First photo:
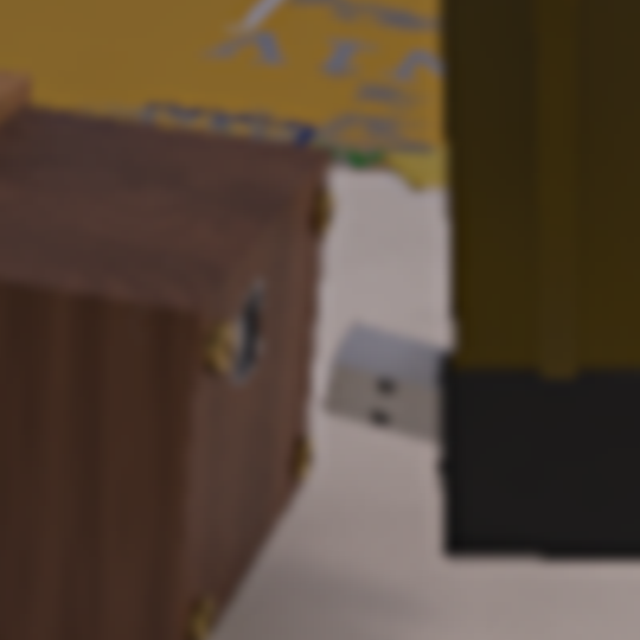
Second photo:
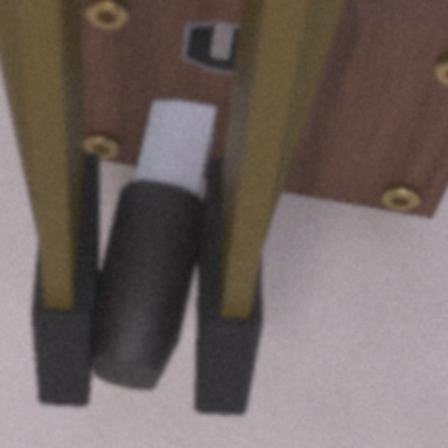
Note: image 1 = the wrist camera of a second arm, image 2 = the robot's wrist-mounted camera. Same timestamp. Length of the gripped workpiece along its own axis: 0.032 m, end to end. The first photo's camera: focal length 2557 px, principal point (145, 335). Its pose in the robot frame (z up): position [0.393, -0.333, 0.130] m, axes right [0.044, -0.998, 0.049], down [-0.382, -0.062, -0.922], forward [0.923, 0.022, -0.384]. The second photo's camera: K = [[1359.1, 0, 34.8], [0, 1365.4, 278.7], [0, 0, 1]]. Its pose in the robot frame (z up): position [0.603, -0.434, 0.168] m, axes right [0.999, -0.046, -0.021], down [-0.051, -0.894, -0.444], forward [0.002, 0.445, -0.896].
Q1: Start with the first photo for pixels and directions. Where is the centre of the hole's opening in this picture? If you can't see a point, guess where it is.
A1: (247, 335)
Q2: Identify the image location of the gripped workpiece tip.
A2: (336, 372)
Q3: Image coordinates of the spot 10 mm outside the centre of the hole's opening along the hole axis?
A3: (345, 352)
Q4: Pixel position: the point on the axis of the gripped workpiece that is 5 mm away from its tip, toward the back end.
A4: (385, 385)
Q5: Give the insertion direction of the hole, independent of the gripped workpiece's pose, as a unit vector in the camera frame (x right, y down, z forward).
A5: [-0.95, -0.16, 0.26]
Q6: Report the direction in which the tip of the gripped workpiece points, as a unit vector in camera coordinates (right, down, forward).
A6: [-0.93, -0.26, 0.25]
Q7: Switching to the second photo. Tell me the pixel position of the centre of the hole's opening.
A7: (220, 47)
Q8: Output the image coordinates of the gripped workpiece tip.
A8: (184, 116)
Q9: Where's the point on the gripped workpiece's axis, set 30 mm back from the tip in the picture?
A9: (129, 352)
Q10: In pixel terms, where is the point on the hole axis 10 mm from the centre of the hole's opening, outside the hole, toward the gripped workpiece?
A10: (207, 116)
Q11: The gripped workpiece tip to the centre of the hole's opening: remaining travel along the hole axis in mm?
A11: 9.8 mm
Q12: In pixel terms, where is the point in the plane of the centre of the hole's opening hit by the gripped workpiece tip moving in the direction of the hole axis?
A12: (197, 49)
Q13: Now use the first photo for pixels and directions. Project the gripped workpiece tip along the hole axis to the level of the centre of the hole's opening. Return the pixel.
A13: (239, 356)
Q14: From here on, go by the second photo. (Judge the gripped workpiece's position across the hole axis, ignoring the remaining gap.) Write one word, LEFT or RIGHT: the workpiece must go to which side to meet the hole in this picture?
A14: RIGHT
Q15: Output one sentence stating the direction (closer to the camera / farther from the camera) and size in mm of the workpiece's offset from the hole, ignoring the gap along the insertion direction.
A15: The workpiece is 1.2 mm farther from the camera.
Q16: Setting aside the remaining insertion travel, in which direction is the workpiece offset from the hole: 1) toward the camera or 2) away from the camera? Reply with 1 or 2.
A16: 2
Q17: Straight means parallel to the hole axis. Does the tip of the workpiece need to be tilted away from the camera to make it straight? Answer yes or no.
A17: yes
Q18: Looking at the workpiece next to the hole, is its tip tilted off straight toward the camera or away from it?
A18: Its tip is tilted off toward the camera.
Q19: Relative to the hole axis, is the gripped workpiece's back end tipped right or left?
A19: left
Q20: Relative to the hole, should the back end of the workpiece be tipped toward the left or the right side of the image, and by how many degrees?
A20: Toward the right side, 2 degrees
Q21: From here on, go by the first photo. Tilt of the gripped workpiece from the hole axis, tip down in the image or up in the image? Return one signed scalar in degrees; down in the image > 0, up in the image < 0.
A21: -6
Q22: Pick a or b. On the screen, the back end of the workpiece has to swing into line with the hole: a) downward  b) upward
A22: b
